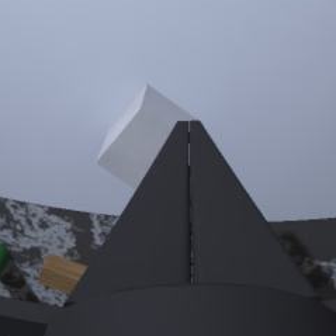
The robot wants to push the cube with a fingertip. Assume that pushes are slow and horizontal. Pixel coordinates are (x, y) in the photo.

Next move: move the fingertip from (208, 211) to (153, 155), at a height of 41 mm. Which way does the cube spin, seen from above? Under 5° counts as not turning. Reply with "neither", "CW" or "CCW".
neither
